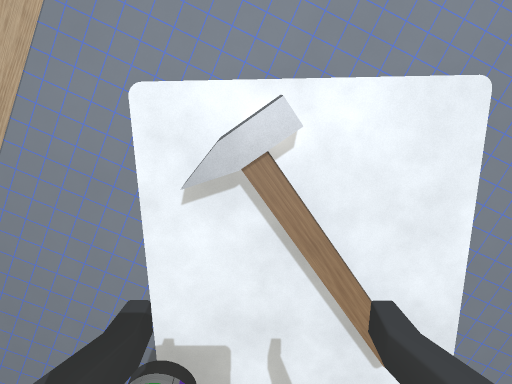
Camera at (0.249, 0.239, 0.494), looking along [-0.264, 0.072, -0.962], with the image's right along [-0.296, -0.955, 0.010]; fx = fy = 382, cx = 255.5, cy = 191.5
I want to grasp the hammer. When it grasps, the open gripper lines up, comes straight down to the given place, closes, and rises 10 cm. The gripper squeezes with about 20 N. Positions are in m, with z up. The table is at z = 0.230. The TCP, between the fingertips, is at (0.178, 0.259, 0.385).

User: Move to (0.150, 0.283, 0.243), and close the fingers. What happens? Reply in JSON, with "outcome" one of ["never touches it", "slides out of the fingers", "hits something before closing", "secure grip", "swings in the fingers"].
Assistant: {"outcome": "hits something before closing"}

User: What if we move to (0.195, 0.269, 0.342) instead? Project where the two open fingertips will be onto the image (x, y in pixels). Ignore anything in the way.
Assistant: (140, 229) and (307, 230)

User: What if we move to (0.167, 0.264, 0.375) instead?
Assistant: (157, 329) and (353, 329)
